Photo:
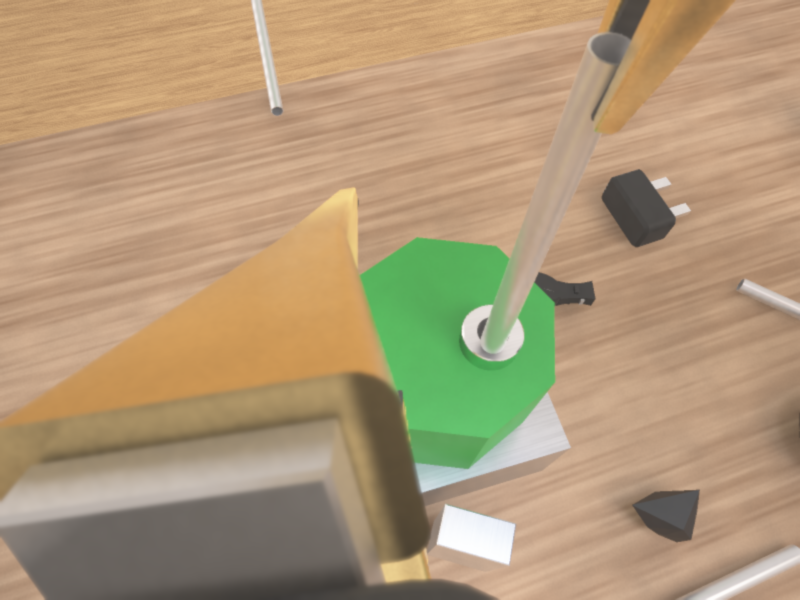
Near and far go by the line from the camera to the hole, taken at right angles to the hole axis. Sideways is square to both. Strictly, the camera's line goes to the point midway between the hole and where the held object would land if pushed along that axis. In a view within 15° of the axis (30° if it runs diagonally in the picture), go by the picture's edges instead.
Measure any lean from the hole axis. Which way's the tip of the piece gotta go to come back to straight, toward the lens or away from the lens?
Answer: Away
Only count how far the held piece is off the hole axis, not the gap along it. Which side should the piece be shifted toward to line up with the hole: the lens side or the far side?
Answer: the far side
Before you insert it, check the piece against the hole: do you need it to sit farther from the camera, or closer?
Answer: Farther
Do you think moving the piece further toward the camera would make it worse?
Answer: Yes
